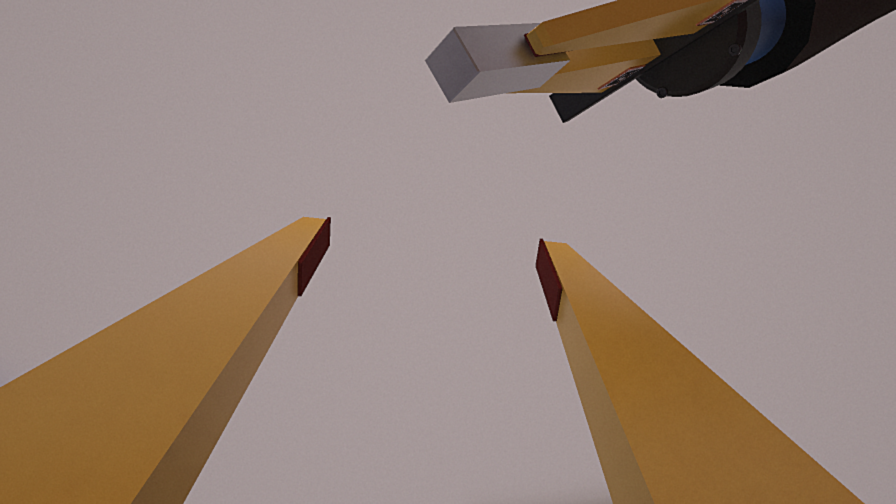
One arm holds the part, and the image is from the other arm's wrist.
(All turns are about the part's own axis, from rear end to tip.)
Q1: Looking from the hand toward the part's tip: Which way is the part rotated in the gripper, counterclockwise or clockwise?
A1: Clockwise
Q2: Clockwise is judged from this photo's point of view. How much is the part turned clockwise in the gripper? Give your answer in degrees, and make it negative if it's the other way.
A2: -5
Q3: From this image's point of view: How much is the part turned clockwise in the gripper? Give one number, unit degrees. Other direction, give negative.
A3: -5
